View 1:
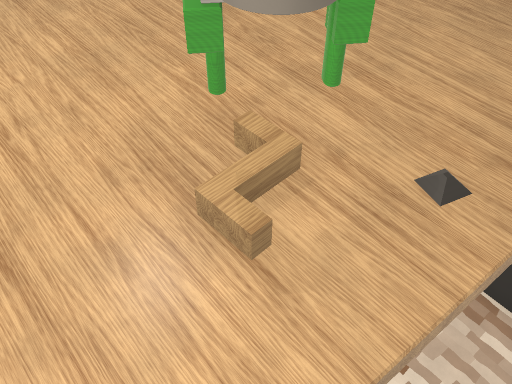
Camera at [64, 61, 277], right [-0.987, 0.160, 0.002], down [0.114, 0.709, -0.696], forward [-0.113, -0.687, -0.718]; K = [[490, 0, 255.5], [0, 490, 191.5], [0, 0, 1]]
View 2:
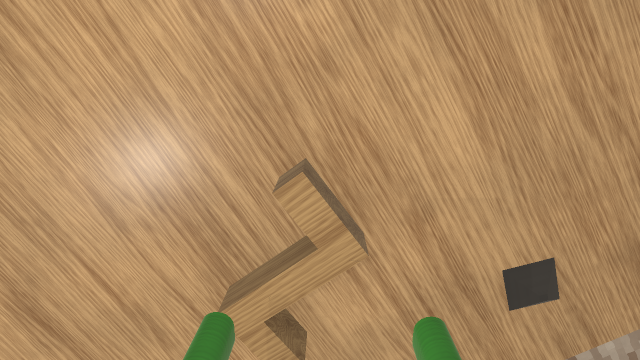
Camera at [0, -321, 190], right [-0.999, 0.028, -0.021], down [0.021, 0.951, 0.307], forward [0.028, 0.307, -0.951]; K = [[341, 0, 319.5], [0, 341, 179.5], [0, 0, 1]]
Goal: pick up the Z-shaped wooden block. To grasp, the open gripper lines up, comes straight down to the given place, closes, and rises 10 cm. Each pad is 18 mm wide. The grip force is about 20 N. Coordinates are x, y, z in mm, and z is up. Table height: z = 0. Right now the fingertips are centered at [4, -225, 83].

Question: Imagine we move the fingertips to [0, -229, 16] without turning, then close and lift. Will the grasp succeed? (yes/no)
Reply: yes
